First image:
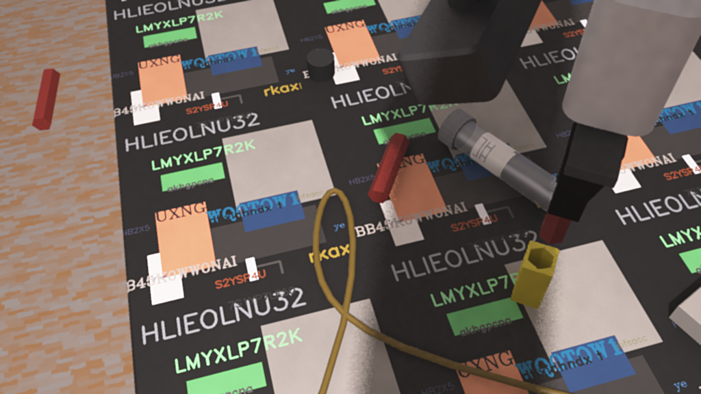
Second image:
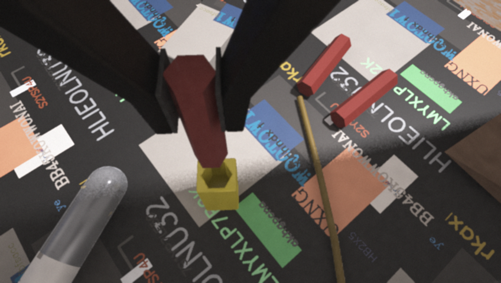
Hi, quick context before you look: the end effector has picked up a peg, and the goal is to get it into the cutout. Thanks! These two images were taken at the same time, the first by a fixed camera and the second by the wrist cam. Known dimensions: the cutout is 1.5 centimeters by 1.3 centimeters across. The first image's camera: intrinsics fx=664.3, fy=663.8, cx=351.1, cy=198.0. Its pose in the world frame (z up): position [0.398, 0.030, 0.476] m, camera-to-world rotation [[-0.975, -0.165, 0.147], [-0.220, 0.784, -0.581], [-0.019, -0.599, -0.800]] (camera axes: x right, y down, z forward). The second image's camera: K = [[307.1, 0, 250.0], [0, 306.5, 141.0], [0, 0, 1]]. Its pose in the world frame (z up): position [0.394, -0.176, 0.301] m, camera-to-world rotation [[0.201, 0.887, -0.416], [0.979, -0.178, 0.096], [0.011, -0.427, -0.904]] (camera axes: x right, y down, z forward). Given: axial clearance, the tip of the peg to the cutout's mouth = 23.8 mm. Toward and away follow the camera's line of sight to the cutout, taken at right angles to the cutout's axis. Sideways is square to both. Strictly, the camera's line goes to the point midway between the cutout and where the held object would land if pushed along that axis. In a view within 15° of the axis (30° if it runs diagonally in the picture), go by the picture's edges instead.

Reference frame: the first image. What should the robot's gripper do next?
It's lined up and straight, so slide it straight in.
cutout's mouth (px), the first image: (541, 257)
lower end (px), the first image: (551, 234)
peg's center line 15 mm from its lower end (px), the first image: (558, 217)
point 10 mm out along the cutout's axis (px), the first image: (545, 248)
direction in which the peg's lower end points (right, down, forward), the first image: [0.02, 0.60, 0.80]
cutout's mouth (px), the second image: (216, 174)
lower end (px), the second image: (211, 154)
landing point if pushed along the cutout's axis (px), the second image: (216, 173)
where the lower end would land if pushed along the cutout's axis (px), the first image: (542, 258)
